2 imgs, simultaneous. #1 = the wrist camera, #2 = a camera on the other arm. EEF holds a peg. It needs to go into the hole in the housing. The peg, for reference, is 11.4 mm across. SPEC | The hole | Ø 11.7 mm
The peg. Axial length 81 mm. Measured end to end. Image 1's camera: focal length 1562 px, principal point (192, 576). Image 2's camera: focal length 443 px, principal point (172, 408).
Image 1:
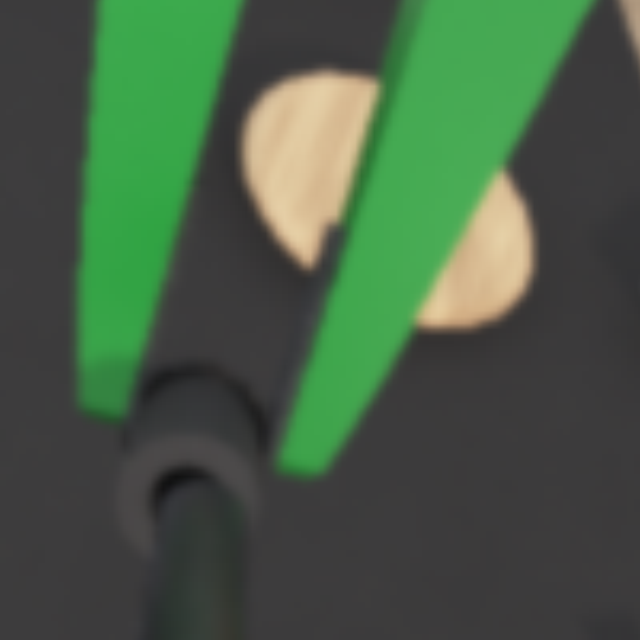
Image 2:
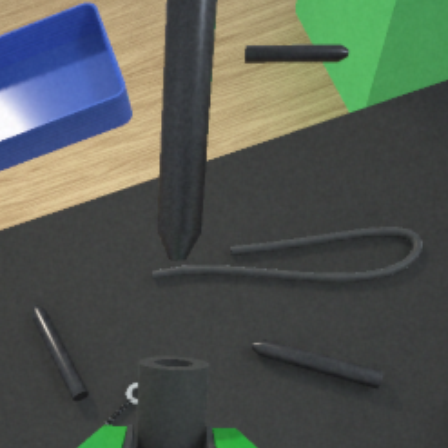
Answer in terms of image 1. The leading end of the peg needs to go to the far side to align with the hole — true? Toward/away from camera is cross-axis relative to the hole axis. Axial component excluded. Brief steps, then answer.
Image 1: tip at (204, 505), hole at (187, 502)
Image 2: tip at (177, 260), hole at (173, 362)
Let g be the gap along the axis, d the offset away from image 1's camera, and s the offset to the right in image 1
s ≈ 2.5 mm
In image 1 it looks 0.2 mm out along the axis: 0.32 g + 0.95 d - 0.02 s = 0.2
In image 2 it looks 26.6 mm out along the axis: 0.98 g + 0.18 d - 0.04 s = 26.6
Solving: g = 29.0 mm, d = -9.5 mm
=> yes
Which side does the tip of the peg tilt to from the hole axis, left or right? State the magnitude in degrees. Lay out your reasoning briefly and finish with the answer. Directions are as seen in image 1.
Tip at (204, 505)
30 mm back along its center line: (196, 592)
If it were straight, that would be at (199, 592)
The difference has a component of 3.2 px left
At about 8.99 px/mm, that's 3.2 / 8.99 = 0.4 mm
Its rear end leans asin(0.4 / 30) = 1° that way, so its tip points right
=> right, 1°
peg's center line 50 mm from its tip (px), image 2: (190, 29)
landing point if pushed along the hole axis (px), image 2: (172, 369)
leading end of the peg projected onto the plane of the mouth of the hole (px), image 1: (208, 442)
